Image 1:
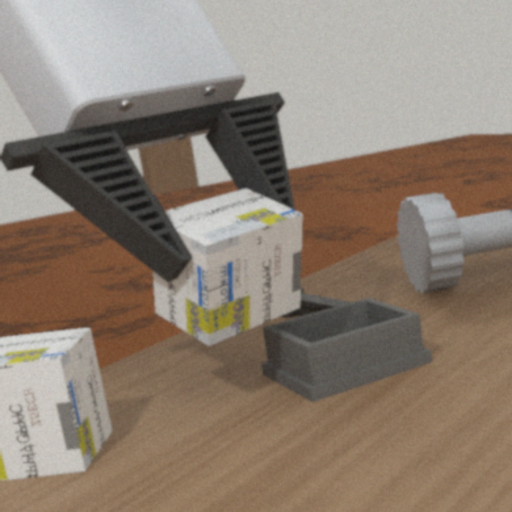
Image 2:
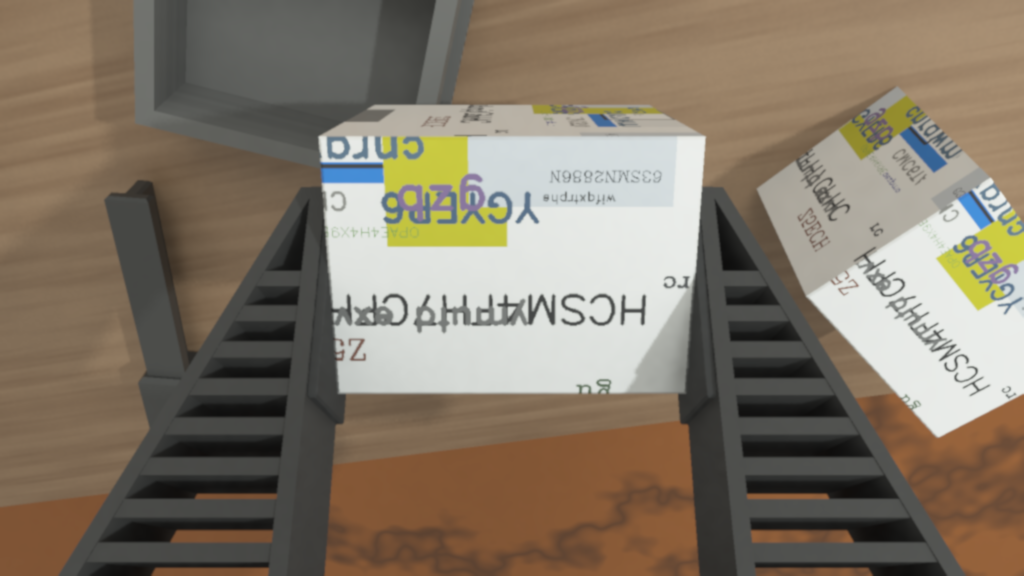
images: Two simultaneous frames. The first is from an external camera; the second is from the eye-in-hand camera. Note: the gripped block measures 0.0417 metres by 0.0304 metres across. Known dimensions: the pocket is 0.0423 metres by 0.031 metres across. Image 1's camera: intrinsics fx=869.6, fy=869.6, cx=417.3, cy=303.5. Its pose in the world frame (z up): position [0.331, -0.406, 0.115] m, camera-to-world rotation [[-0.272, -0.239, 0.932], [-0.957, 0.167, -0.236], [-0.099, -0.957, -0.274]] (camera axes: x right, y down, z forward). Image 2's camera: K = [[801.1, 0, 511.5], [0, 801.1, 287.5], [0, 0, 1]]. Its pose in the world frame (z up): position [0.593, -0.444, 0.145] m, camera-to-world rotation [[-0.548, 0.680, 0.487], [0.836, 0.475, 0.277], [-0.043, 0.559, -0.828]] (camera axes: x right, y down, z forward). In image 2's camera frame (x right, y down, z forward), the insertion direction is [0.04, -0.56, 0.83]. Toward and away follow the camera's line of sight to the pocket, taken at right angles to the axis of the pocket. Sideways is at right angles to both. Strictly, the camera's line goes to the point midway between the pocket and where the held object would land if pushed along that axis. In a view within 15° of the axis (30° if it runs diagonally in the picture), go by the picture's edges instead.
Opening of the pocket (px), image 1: (340, 320)
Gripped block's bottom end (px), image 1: (229, 310)
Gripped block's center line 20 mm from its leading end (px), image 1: (228, 261)
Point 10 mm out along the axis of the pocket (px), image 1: (337, 295)
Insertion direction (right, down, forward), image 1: [0.10, 0.96, 0.27]
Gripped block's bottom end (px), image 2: (512, 202)
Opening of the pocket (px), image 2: (288, 54)
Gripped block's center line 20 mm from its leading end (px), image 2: (512, 233)
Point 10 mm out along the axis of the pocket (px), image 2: (270, 75)
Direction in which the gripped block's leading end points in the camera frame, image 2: [0.00, -0.31, 0.95]
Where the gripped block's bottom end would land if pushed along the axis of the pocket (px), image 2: (515, 169)
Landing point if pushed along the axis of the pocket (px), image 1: (234, 341)

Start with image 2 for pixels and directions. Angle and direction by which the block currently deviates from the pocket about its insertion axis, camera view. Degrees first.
15° counterclockwise

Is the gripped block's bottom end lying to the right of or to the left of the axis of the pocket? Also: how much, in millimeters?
40.8 mm right

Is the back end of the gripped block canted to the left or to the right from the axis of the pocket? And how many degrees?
4° left

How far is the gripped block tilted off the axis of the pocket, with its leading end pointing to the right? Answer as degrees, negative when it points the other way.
4

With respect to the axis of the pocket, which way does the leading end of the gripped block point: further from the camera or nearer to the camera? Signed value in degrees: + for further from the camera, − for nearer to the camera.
16

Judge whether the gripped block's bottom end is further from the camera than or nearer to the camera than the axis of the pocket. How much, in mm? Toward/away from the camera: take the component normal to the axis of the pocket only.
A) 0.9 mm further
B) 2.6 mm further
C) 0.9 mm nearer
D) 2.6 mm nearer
B

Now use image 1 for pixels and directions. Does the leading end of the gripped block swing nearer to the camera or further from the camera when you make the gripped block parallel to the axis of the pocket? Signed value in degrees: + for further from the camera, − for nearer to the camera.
-14
